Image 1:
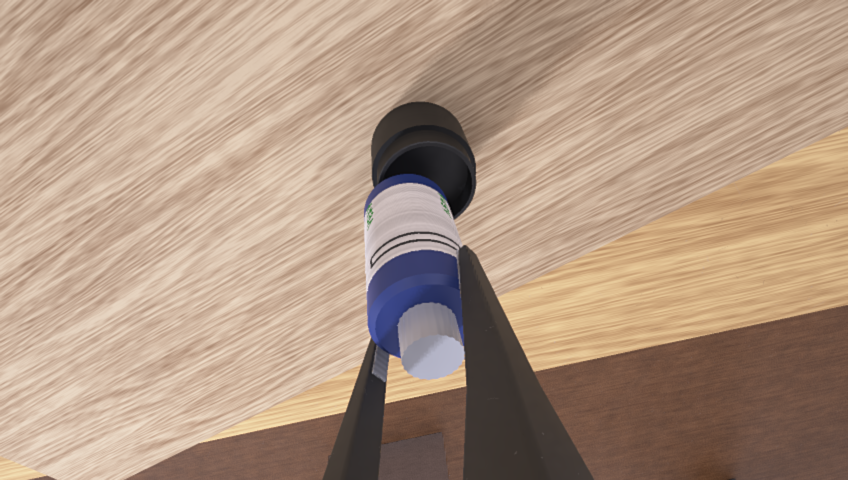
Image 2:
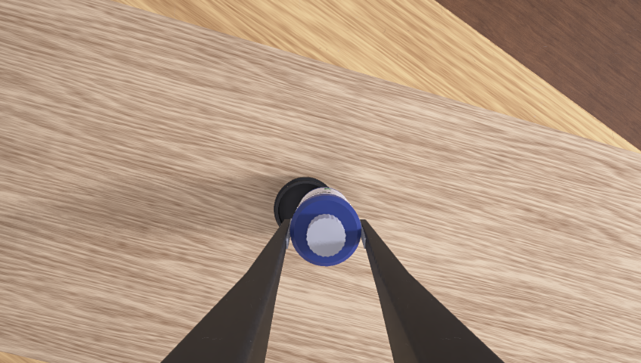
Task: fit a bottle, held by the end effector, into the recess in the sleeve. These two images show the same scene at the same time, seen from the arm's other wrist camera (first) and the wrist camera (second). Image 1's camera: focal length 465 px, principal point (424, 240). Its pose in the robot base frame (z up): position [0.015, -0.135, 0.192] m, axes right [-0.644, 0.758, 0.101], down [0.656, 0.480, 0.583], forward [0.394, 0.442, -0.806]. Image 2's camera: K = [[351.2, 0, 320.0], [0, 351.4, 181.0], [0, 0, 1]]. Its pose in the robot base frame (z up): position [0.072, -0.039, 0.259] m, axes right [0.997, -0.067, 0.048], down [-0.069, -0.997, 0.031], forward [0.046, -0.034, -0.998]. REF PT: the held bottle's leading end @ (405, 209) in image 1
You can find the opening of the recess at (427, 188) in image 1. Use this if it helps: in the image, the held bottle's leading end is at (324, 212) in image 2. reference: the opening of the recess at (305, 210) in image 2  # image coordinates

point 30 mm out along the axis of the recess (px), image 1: (437, 232)
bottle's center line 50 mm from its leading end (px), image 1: (421, 291)
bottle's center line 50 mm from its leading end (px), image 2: (325, 226)
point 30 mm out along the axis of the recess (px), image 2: (306, 217)
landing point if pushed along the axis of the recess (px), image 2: (323, 212)
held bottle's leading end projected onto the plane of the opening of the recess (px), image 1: (405, 206)
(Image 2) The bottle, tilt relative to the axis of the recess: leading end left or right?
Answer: right
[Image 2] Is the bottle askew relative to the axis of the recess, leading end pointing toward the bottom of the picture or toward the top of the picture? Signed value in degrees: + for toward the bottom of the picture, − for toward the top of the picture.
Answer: -1
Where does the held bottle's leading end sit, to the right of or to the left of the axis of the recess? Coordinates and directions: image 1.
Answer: left
